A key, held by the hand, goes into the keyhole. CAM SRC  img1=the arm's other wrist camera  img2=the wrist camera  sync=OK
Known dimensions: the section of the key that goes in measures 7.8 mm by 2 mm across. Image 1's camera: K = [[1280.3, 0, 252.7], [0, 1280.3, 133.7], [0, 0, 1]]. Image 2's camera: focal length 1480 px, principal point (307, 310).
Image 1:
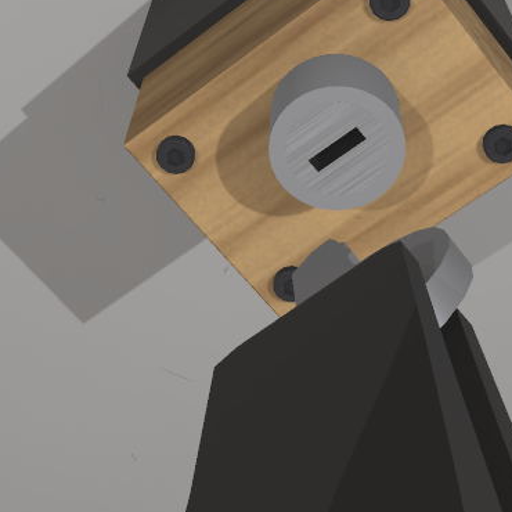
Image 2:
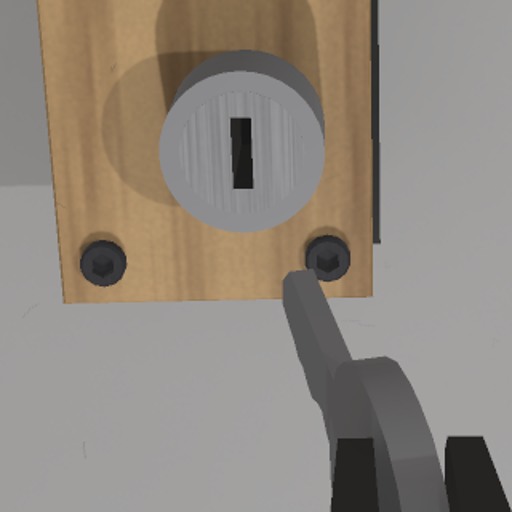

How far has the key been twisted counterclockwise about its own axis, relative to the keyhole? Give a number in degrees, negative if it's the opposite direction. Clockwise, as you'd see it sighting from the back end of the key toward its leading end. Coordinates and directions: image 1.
0
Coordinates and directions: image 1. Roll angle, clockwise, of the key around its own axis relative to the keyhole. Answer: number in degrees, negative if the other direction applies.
0
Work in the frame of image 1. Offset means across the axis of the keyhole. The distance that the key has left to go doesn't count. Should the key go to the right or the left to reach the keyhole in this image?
The right
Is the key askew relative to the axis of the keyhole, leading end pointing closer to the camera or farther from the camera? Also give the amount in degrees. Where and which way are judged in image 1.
18° farther
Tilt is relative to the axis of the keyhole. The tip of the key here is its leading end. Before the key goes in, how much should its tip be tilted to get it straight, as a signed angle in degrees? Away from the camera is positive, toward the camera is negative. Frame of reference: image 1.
-18°
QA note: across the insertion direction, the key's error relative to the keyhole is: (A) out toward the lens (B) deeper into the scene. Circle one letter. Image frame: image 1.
A
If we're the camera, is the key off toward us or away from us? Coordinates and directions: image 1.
toward us
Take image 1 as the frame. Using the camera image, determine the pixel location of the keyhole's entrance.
(337, 149)
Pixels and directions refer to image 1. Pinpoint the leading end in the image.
(326, 252)
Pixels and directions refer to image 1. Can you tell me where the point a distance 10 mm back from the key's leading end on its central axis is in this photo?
(332, 274)
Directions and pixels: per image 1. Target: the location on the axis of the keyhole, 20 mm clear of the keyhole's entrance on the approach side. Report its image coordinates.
(341, 219)
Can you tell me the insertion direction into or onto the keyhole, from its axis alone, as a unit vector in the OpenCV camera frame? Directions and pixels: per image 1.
[0.03, -0.41, 0.91]
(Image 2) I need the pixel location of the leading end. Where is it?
(293, 290)
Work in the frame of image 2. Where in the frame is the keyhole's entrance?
(241, 153)
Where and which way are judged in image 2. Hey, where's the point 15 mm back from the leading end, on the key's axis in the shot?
(334, 391)
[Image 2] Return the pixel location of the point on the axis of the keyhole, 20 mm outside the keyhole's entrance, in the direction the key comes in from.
(232, 206)
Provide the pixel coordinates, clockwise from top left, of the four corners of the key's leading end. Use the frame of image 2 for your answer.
(282, 280), (305, 278), (305, 300), (282, 303)
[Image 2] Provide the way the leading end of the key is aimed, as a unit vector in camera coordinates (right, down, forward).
[-0.22, -0.54, 0.82]
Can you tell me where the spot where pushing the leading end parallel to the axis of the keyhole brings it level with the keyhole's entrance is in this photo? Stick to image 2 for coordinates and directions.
(299, 169)
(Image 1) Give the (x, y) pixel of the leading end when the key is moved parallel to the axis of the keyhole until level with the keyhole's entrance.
(320, 107)
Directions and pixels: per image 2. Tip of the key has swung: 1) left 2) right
1
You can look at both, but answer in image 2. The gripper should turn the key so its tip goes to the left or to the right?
So the tip goes to the right.
